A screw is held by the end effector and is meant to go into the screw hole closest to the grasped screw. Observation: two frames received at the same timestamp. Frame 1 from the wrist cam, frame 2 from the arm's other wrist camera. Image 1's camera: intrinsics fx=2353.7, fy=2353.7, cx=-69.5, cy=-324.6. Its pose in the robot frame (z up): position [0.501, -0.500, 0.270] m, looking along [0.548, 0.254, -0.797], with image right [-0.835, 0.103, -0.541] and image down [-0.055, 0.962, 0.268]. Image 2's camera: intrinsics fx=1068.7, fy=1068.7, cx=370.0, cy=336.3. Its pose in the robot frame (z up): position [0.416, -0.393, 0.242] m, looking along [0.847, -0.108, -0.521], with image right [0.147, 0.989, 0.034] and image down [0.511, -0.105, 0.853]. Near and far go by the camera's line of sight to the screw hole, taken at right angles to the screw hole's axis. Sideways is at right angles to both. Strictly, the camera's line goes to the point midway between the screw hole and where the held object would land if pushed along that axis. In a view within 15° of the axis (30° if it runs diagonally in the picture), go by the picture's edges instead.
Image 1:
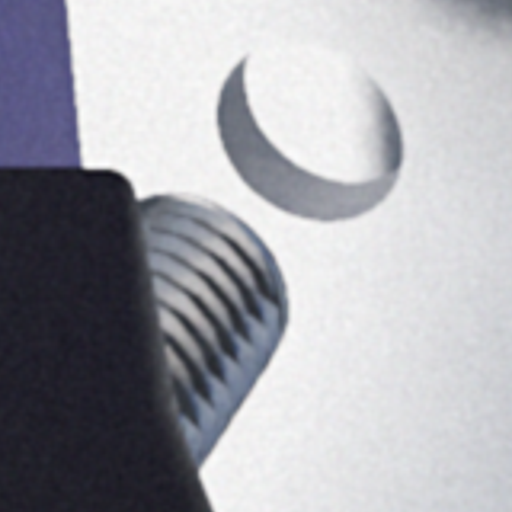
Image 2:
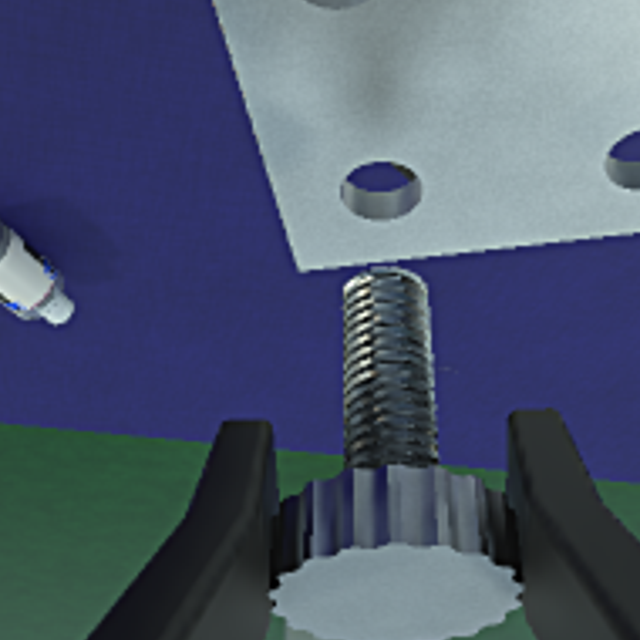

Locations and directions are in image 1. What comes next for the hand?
It's lined up and straight, so guide it straight in.
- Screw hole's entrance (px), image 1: (307, 133)
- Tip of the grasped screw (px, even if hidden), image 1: (194, 283)
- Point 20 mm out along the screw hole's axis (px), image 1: (222, 247)
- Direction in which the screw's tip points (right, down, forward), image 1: [0.46, -0.27, 0.85]
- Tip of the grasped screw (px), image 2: (385, 292)
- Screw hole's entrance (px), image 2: (381, 192)
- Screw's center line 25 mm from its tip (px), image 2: (389, 407)
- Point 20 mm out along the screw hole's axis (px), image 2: (384, 269)
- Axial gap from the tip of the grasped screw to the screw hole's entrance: 25.6 mm
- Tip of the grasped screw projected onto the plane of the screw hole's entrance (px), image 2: (381, 192)
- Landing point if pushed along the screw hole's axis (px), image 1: (306, 132)
